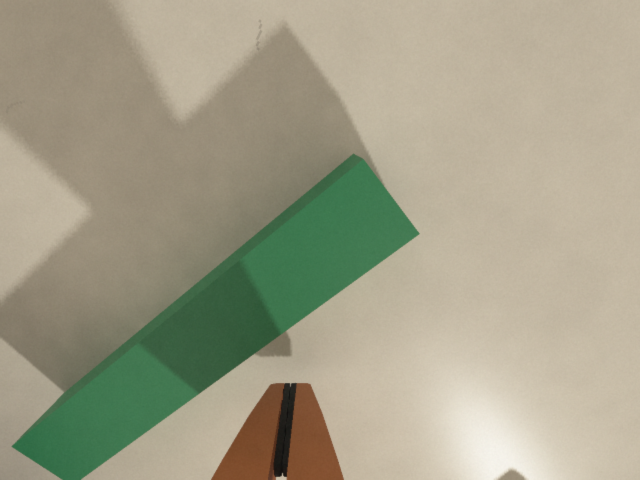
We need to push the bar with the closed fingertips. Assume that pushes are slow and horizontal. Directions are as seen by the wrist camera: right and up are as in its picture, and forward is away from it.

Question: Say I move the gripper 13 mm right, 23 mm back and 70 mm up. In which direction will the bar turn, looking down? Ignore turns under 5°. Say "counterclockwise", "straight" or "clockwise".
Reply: counterclockwise

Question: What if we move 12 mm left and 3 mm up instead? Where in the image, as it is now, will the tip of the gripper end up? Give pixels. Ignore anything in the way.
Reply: [255, 378]

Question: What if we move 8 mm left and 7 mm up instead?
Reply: [268, 365]

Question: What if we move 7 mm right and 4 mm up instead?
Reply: [310, 374]
